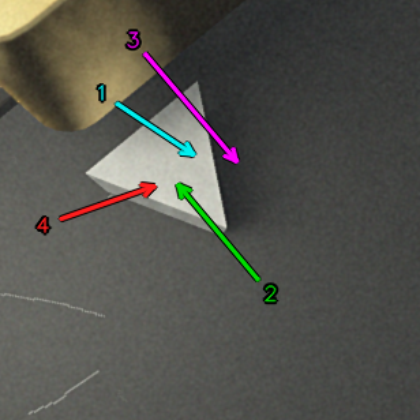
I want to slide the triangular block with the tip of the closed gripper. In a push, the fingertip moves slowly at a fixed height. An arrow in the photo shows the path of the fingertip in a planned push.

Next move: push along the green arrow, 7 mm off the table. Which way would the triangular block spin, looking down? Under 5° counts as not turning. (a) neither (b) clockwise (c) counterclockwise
a
